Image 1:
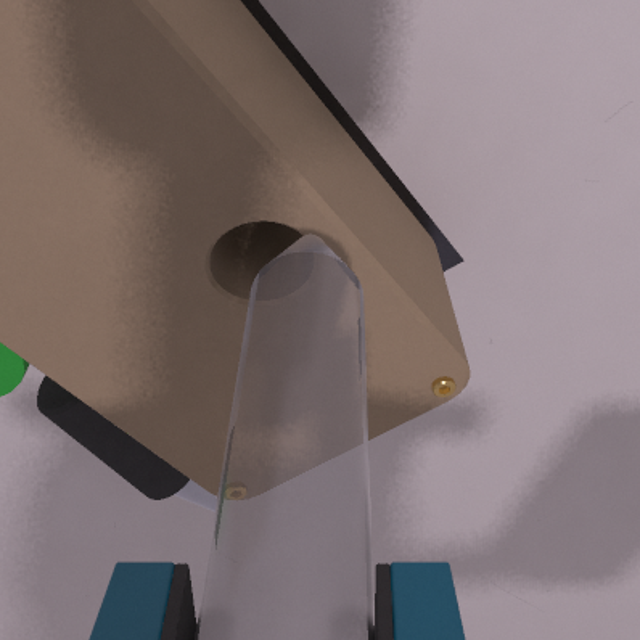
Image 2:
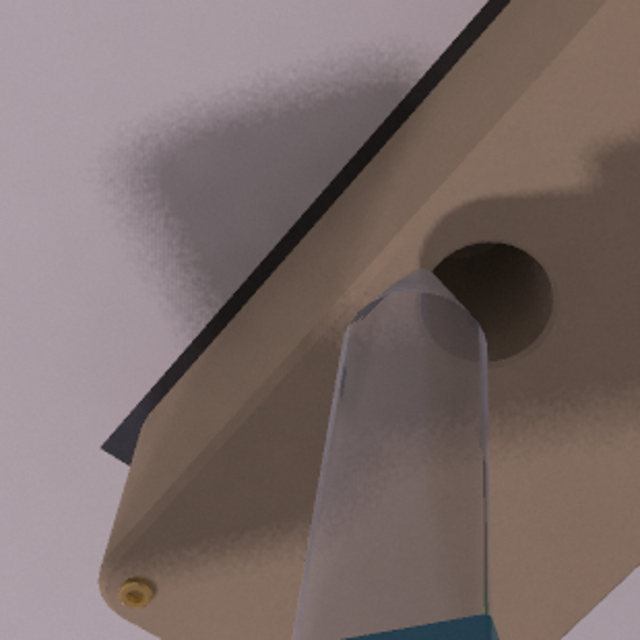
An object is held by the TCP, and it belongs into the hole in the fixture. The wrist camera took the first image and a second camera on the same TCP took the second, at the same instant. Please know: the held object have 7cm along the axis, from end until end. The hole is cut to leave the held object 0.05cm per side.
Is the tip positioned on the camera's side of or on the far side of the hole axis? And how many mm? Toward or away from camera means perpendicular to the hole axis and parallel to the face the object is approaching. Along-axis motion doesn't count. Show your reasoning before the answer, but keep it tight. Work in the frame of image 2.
Image 2: tip at [420, 282], hole at [487, 305]
Image 1: tip at [310, 245], hole at [262, 265]
Let g be the gap along the axis, d the offset away from image 2's camera, and s the offset to the right in image 2
s ≈ -6.9 mm
In image 2 it looks -4.4 mm out along the axis: 0.46 g + 0.89 d + 0.05 s = -4.4
In image 1 it looks -2.5 mm out along the axis: 0.65 g - 0.04 d + 0.76 s = -2.5
Solving: g = 3.8 mm, d = -6.5 mm
=> 6.5 mm to the camera's side
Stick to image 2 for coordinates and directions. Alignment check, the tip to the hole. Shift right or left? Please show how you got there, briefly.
Tip at [420, 282], hole at [487, 305]
Gap along the axis ≈ 3.8 mm
Pushed straight in, it lands at [418, 268]
Its miss has a component of 60.4 px left
Scale that way ≈ 8.72 px/mm
Offset = 60.4 / 8.72 = 6.9 mm
=> Right
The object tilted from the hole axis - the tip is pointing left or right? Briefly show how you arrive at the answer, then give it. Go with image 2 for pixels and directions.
Tip at [420, 282]
30 mm back along its center line: [406, 465]
If it were straight, that would be at [442, 429]
The difference has a component of 43.8 px left
At about 11.49 px/mm, that's 43.8 / 11.49 = 3.8 mm
Its back end leans asin(3.8 / 30) = 7° that way, so its tip points right
=> Right
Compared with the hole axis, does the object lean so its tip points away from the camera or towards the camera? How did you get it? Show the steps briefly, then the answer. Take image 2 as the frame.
Tip at [420, 282]
30 mm back along its center line: [406, 465]
If it were straight, that would be at [442, 429]
The difference has a component of 31.0 px away from the camera
At about 9.73 px/mm, that's 31.0 / 9.73 = 3.2 mm
Its back end leans asin(3.2 / 30) = 6° that way, so its tip points towards the camera
=> Towards
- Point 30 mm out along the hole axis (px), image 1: [267, 426]
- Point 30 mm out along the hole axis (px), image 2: [526, 450]
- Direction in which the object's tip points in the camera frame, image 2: [0.00, -0.50, 0.87]
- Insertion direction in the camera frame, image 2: [-0.11, -0.38, 0.92]
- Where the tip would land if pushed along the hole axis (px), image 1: [308, 228]
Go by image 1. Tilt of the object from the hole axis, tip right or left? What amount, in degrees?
5° right
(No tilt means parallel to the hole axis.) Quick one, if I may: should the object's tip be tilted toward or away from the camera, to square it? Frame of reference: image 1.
Toward
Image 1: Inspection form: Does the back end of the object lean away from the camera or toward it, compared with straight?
The back end leans 8° toward the camera.
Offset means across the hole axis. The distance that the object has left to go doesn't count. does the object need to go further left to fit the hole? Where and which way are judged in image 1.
yes
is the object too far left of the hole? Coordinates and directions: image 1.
no
